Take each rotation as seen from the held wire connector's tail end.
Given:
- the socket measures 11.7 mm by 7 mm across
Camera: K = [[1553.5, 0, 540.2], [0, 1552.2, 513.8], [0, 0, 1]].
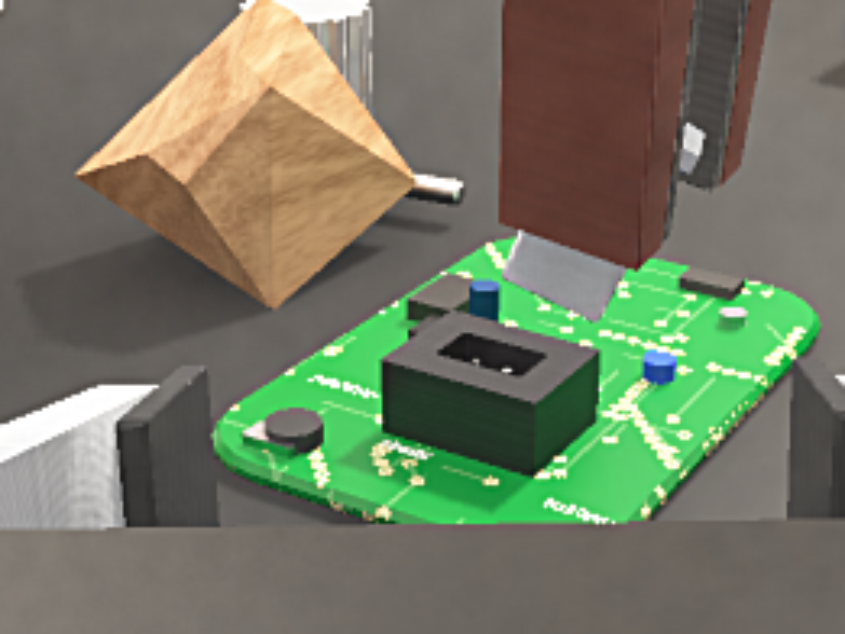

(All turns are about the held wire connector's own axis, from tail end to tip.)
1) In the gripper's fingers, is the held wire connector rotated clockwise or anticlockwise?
anticlockwise
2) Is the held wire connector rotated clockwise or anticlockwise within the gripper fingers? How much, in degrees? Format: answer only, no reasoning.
16° anticlockwise
